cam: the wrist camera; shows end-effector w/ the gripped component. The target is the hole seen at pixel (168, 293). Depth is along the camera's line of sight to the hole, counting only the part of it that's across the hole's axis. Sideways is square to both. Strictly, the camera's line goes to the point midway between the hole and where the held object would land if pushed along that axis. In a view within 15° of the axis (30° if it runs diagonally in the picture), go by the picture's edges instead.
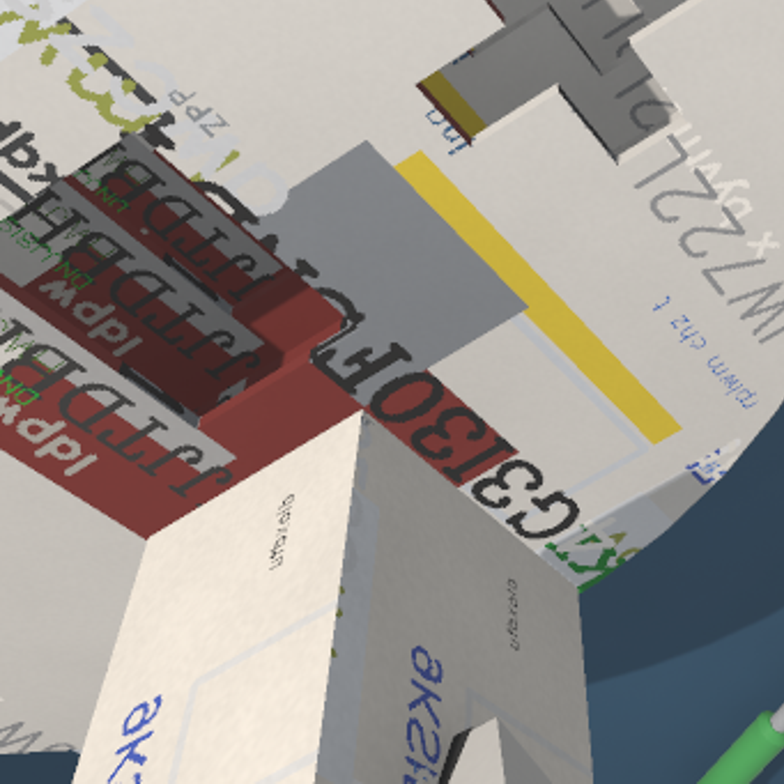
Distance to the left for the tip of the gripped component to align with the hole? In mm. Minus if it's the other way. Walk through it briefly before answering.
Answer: Tip at (378, 557), hole at (168, 293)
Gap along the axis ≈ 32.9 mm
Pushed straight in, it lands at (397, 349)
Its miss has a component of 236.0 px to the right
Scale that way ≈ 8.77 px/mm
Offset = 236.0 / 8.77 = 26.9 mm
Final answer: +26.9
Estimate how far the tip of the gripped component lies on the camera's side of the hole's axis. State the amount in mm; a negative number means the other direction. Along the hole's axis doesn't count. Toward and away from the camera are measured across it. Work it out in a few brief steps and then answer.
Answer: Tip at (378, 557), hole at (168, 293)
Gap along the axis ≈ 32.9 mm
Pushed straight in, it lands at (397, 349)
Its miss has a component of 17.9 px further from the camera
Scale that way ≈ 6.4 px/mm
Offset = 17.9 / 6.4 = 2.8 mm
Final answer: -2.8
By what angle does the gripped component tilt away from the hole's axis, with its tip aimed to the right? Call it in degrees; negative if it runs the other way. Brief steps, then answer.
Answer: Tip at (378, 557)
20 mm back along its center line: (360, 736)
If it were straight, that would be at (361, 736)
The difference has a component of 0.9 px to the left
At about 11.64 px/mm, that's 0.9 / 11.64 = 0.1 mm
Its back end leans asin(0.1 / 20) = 0° that way
Final answer: 0
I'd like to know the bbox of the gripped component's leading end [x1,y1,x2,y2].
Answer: [166, 412, 564, 676]
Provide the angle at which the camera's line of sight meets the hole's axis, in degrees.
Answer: 39
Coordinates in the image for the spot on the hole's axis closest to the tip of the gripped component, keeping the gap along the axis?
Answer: (88, 508)
